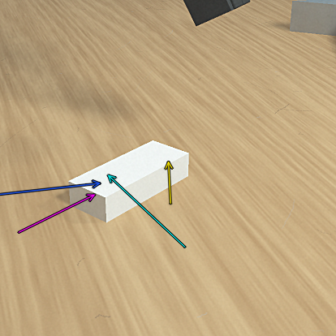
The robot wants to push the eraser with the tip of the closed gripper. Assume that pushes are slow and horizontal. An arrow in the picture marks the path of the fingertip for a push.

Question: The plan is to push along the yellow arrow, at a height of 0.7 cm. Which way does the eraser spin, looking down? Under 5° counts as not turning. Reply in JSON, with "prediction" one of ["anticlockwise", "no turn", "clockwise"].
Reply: {"prediction": "anticlockwise"}
